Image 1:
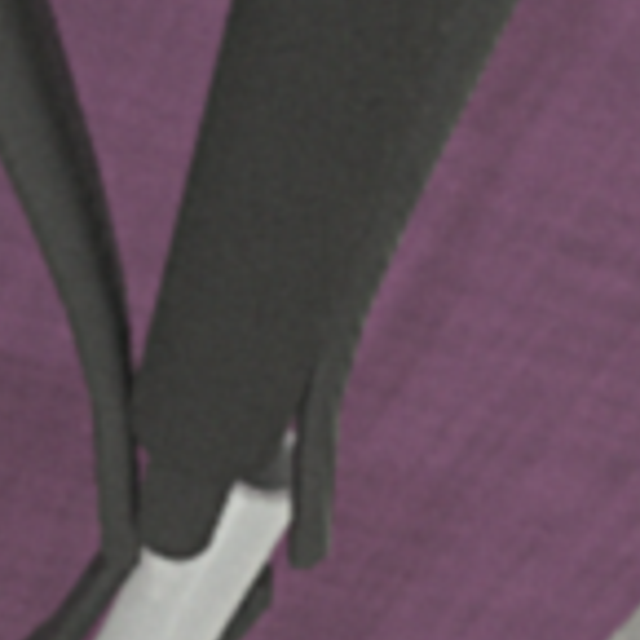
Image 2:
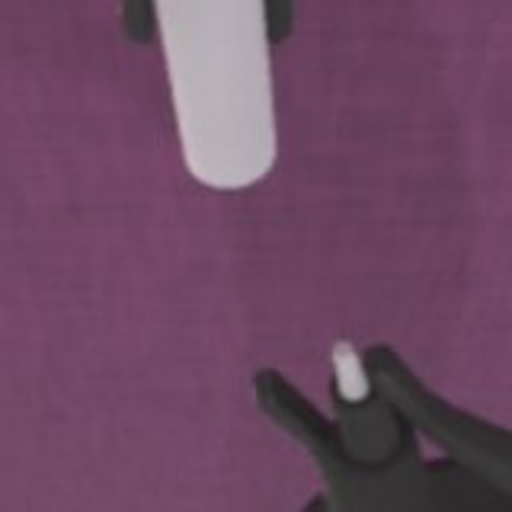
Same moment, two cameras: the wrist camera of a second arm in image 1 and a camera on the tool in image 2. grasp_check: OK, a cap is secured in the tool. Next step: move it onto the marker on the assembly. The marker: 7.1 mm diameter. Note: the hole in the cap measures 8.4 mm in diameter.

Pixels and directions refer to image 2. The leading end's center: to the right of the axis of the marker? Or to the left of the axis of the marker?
left
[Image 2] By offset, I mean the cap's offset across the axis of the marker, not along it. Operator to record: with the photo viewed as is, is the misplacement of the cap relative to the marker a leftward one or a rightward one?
Leftward
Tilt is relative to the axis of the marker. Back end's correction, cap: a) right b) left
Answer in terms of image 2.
b
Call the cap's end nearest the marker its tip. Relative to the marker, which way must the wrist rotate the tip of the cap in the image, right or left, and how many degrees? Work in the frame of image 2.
Right, 7 degrees
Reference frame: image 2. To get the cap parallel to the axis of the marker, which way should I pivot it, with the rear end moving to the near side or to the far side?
far side
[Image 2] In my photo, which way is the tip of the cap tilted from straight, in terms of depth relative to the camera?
Away from the camera
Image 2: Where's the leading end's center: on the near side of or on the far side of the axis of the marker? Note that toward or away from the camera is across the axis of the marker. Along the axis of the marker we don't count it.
far side
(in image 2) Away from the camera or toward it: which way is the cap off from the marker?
away
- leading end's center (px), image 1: (259, 455)
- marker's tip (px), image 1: (155, 588)
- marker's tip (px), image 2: (342, 349)
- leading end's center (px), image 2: (230, 150)
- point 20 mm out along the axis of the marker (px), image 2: (311, 254)
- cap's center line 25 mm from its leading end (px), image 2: (212, 18)
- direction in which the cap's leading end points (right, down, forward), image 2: [0.06, 0.54, 0.84]
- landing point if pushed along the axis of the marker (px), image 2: (249, 202)
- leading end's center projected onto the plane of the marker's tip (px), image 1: (284, 384)
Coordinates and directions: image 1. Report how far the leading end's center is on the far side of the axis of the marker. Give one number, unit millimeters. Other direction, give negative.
24.5
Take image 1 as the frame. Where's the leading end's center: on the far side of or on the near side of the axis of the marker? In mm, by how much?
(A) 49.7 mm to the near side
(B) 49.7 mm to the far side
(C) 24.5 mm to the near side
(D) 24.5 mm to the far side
D
